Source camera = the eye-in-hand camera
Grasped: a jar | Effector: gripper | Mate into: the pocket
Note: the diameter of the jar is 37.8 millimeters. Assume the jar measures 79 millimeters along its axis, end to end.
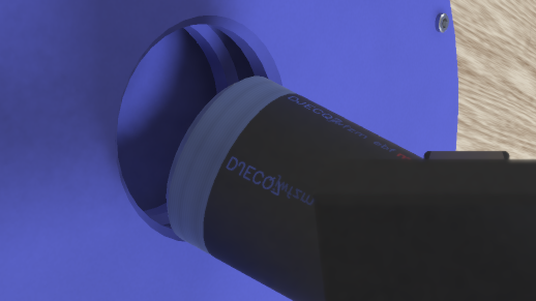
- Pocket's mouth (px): (210, 132)
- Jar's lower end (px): (220, 156)
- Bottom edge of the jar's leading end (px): (186, 228)
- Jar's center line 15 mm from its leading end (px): (281, 188)
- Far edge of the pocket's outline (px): (276, 151)
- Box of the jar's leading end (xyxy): [166, 81, 267, 228]
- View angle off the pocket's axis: 45.9°
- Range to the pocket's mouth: 18.6 cm
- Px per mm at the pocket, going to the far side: 3.4
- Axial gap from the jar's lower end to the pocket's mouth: 8 mm
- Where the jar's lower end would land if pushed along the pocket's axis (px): (193, 148)
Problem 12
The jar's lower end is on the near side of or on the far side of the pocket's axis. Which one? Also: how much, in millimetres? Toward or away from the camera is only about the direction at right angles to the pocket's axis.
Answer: Near side, 4 mm
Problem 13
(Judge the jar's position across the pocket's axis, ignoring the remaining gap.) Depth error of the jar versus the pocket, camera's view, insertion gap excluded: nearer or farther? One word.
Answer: nearer
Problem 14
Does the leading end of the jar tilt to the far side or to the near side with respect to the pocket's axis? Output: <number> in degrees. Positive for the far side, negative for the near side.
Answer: -16.6
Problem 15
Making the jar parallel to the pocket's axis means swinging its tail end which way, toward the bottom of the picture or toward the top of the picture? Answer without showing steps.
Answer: Up
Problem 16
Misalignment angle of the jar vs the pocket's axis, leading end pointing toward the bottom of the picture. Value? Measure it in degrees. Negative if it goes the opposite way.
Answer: -12.3
